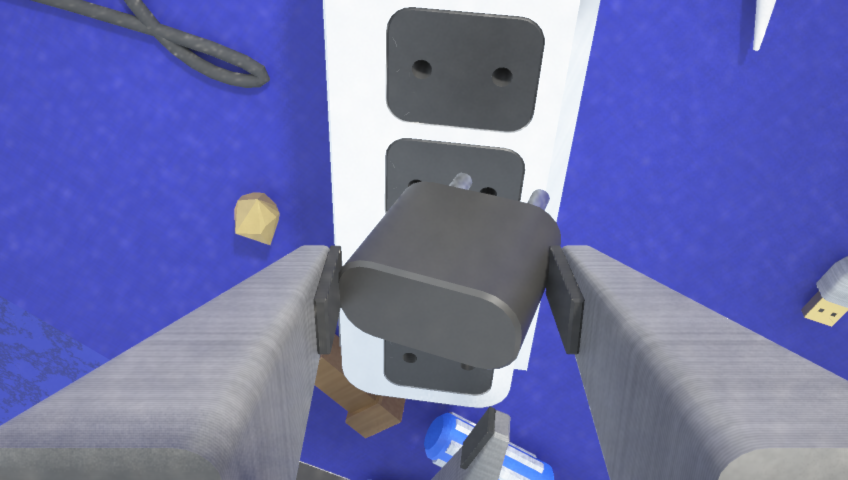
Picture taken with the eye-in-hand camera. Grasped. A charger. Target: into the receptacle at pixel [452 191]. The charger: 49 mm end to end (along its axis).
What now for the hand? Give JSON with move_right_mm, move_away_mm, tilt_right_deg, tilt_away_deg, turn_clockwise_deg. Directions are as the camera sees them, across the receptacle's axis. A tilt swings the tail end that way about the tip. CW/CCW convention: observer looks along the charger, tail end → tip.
{"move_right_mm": -12.2, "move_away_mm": 11.9, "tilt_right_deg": 15, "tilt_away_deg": 0, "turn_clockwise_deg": 2}
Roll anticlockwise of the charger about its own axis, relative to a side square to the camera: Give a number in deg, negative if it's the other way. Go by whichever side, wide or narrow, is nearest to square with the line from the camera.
22
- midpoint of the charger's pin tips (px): [502, 187]
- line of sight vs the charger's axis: 34°
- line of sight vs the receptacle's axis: 34°
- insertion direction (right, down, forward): [0.13, -0.60, 0.79]
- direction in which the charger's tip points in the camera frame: [0.38, -0.55, 0.75]
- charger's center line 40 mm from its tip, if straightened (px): [493, 301]
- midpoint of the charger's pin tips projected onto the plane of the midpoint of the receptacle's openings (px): [504, 158]
